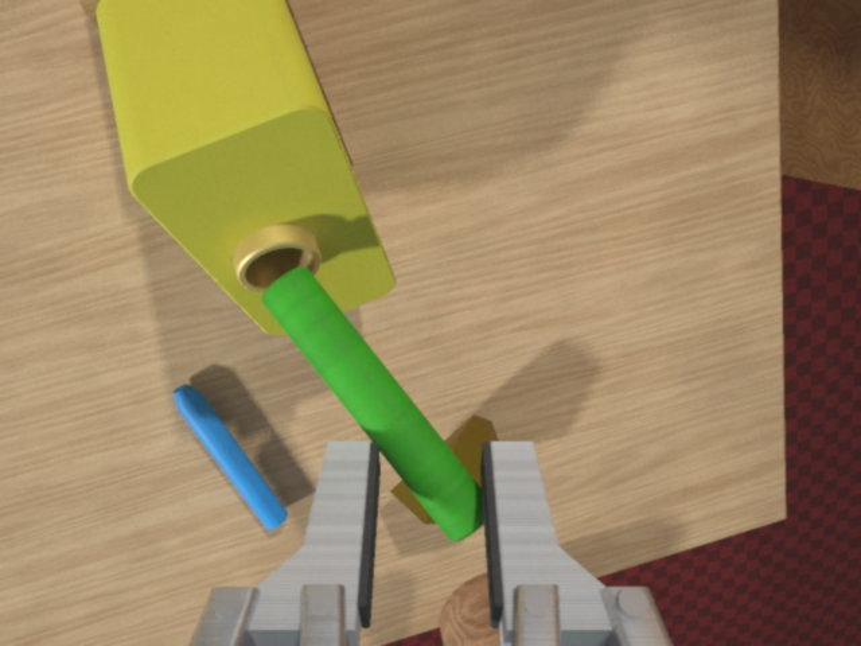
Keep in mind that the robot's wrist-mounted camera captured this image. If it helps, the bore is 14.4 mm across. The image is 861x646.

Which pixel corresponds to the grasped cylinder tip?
(282, 282)

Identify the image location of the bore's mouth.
(280, 269)

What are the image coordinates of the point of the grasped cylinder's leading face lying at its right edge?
(302, 267)

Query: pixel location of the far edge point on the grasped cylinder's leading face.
(281, 288)

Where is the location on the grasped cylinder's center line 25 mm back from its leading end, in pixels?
(358, 378)

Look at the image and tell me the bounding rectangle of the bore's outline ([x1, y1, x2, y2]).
[245, 247, 315, 290]

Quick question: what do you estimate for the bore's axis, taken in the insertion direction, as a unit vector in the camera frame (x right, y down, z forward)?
[-0.34, -0.84, 0.43]

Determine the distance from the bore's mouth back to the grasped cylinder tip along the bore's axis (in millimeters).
2.6

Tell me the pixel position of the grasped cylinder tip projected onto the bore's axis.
(283, 279)

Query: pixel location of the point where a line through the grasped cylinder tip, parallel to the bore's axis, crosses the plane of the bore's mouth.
(279, 271)

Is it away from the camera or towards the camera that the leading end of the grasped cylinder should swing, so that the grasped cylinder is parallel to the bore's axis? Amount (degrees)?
21° away

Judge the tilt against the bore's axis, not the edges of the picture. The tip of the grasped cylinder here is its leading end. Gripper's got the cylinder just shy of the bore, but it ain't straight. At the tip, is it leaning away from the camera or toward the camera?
Toward

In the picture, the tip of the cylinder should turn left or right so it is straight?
right

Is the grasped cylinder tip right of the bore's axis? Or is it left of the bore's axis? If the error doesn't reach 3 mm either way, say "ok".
ok
